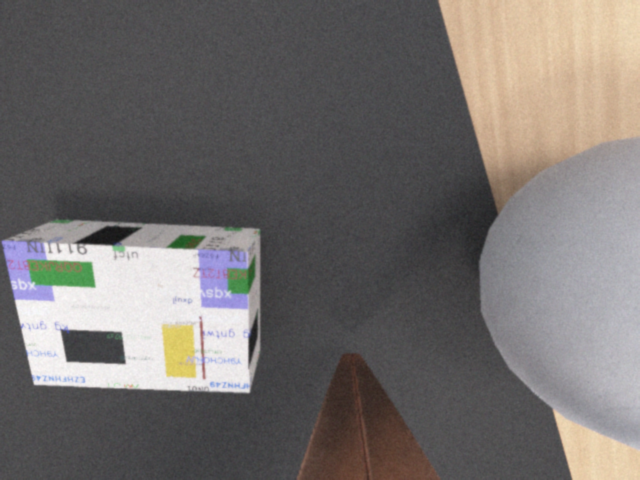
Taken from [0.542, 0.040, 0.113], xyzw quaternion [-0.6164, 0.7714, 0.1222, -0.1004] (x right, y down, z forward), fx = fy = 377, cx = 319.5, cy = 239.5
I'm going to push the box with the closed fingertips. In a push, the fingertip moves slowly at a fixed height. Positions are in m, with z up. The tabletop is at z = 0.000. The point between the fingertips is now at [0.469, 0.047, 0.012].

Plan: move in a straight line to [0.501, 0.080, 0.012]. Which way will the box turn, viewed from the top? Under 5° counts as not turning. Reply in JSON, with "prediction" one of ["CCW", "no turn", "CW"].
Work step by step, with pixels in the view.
The push goes from [350, 359] to [218, 289].
In the view, it goes mostly left.
The center of mass is at [150, 304].
The push's line passes above the center of mass.
Pushing left, above the center of mass, turns it counterclockwise.
Answer: {"prediction": "CCW"}

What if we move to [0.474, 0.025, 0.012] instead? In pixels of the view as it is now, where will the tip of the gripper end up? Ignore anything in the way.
[416, 331]

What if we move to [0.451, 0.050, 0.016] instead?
[351, 415]
